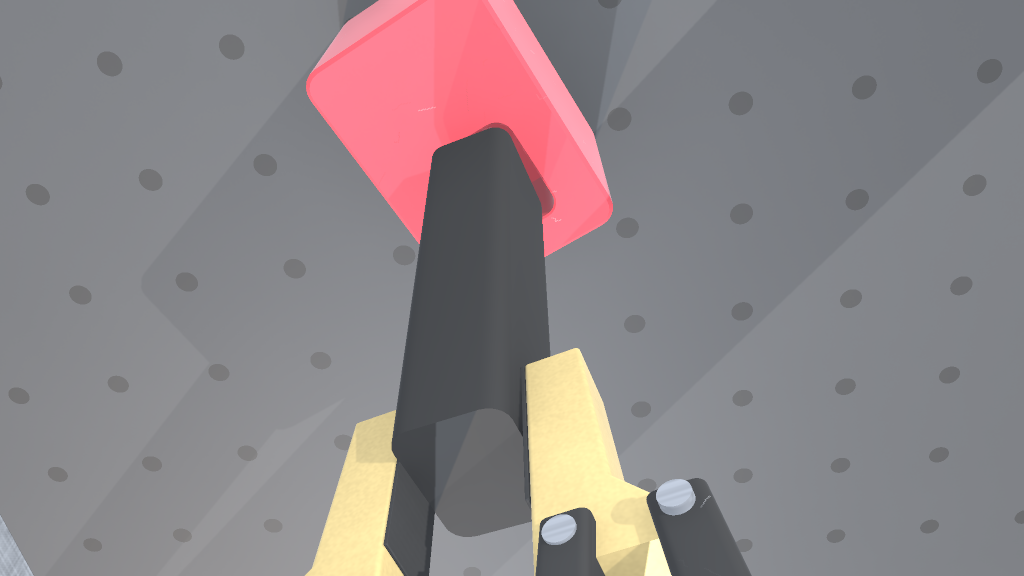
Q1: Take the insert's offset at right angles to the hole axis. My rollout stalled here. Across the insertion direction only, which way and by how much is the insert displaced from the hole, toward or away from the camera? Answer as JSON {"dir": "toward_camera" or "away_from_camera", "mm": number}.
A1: {"dir": "toward_camera", "mm": 2.2}
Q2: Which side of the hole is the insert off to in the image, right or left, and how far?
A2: Left, 2.3 mm
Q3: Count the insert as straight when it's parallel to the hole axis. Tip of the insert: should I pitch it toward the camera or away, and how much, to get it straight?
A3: Away, 7.8°
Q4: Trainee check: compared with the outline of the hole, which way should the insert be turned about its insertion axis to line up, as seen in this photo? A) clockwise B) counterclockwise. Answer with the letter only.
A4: B
